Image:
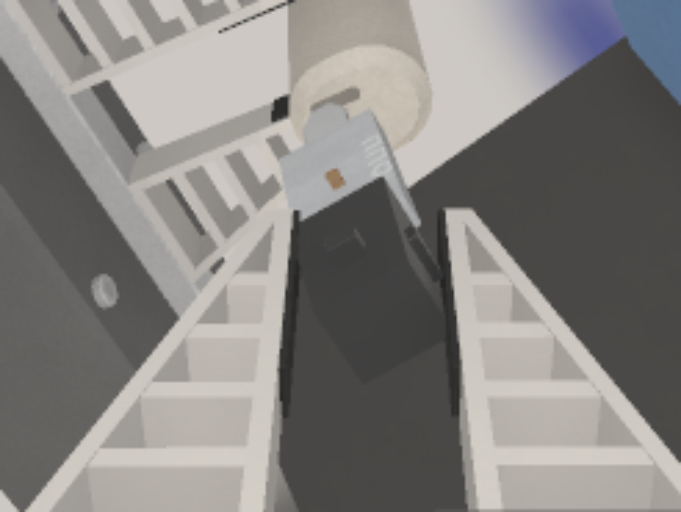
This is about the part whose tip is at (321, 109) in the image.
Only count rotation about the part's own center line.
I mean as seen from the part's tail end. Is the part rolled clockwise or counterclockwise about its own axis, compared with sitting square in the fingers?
Counterclockwise

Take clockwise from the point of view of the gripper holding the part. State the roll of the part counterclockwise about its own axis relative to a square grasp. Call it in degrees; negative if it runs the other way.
28

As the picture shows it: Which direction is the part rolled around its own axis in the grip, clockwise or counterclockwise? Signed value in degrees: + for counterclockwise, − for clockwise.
28

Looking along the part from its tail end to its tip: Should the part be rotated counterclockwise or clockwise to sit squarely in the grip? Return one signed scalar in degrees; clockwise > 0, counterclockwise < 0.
28
